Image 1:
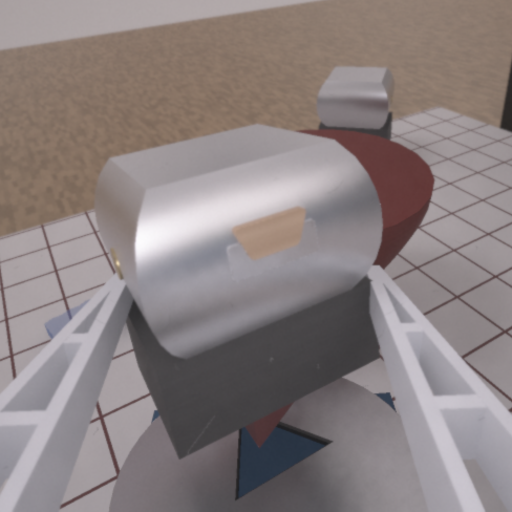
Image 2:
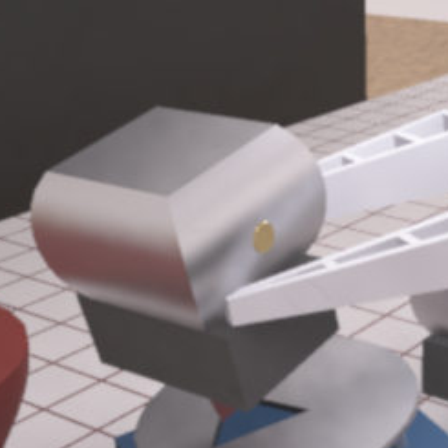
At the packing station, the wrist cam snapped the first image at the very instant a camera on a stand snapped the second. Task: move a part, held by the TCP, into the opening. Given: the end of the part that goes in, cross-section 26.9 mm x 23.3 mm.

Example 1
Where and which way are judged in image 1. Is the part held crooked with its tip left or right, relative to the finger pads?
right
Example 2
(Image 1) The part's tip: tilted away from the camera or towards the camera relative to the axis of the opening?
towards
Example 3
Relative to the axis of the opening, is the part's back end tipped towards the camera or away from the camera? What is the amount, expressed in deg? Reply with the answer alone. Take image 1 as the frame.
away, 3.8°
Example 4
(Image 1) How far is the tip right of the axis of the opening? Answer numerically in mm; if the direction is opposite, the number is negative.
-1.0
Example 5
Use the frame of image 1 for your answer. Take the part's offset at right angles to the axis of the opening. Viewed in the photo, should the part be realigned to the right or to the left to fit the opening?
Right
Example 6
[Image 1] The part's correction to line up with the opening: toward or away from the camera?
Toward
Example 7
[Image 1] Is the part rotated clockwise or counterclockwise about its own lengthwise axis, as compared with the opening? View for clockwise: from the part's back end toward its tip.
counterclockwise
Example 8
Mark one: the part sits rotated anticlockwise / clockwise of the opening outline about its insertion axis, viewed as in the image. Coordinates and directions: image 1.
anticlockwise
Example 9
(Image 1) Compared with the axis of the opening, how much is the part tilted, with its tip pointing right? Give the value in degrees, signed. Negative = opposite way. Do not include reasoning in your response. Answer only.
4.2
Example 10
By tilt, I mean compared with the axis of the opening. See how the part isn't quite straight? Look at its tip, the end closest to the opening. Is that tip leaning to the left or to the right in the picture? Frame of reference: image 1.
Right
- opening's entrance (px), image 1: [269, 446]
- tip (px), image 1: [262, 408]
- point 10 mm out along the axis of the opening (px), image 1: [267, 421]
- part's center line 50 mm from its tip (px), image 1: [234, 258]
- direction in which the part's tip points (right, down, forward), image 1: [0.14, 0.94, 0.31]
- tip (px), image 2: [232, 390]
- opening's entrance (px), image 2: [249, 415]
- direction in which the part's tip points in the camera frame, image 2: [0.15, 0.80, 0.58]
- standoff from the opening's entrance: 11.2 mm
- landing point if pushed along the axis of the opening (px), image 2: [239, 421]
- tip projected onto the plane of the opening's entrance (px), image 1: [265, 436]
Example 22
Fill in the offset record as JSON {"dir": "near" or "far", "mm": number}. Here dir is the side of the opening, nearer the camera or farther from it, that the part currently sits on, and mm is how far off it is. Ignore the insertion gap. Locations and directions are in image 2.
{"dir": "near", "mm": 2.2}
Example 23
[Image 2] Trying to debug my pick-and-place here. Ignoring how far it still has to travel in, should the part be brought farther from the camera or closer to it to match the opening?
Farther
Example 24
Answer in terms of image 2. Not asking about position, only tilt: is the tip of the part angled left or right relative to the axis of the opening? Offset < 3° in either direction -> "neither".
neither
